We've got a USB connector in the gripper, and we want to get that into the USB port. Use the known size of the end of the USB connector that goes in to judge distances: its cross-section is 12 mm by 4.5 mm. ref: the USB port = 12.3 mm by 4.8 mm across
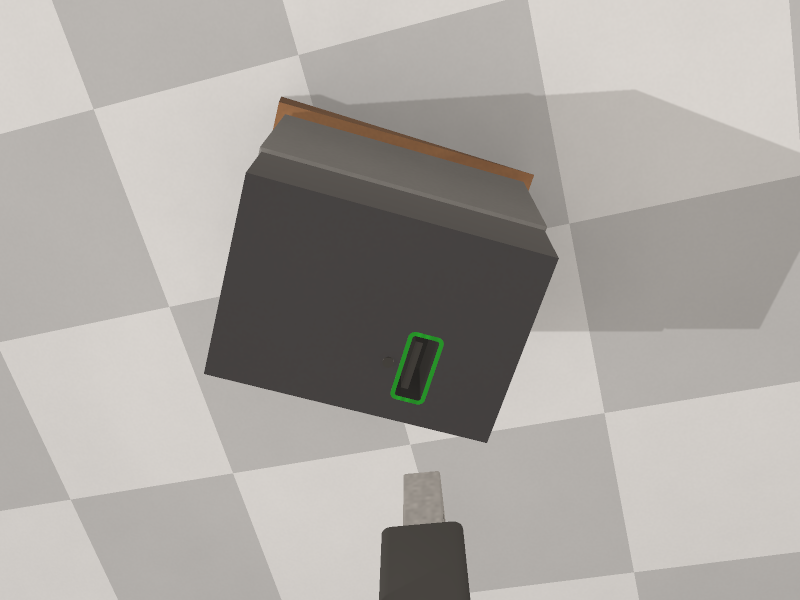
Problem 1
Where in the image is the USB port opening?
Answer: x=416, y=368
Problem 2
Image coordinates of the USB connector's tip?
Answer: x=426, y=510
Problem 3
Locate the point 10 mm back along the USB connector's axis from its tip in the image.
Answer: x=428, y=567
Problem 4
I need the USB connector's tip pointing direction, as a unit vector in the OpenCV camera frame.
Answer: [0.00, -0.40, 0.92]
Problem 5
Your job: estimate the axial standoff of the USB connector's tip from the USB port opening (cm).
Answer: 4.23
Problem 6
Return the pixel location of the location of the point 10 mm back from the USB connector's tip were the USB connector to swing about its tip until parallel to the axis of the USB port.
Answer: x=428, y=567
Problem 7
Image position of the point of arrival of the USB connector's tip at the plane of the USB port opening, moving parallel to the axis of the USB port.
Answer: x=420, y=353
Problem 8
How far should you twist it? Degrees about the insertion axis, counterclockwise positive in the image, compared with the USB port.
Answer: -22
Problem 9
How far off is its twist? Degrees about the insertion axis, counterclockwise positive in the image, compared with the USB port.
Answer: +22
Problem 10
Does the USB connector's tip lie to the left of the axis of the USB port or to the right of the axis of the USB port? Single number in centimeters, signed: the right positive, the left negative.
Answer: 0.07
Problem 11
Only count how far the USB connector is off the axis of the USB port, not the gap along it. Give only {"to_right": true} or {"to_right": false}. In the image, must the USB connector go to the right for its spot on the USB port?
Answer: {"to_right": false}
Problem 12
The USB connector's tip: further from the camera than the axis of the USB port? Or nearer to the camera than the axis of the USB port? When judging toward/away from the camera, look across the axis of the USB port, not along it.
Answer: nearer
